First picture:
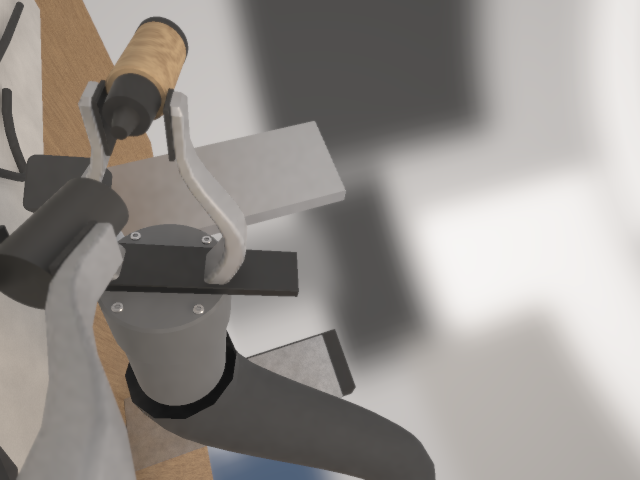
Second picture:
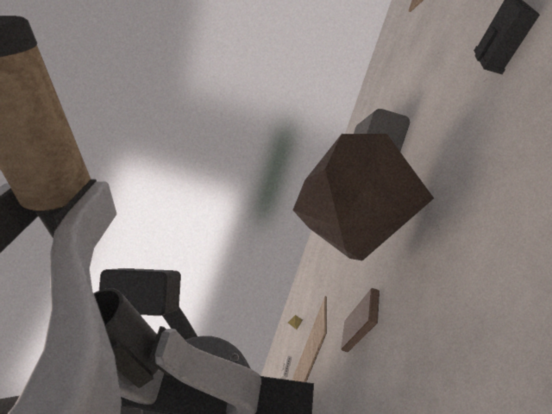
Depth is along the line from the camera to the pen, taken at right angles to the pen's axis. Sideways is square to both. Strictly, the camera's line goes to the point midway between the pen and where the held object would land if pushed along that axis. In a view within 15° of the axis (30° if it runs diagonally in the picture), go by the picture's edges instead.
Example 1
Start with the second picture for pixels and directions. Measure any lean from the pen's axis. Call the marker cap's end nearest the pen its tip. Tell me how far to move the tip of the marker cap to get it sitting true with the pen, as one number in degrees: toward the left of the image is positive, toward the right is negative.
-12°
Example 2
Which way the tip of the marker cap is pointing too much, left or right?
It points too much to the left.
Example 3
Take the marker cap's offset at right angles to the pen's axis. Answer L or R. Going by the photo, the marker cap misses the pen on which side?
L
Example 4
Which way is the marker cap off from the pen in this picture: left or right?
left
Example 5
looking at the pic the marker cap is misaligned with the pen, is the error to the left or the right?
to the left
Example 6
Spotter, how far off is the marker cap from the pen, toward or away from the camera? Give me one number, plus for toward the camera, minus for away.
+15.3 mm
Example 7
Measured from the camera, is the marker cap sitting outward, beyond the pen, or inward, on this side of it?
Inward
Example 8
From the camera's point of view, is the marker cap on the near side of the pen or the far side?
The near side.
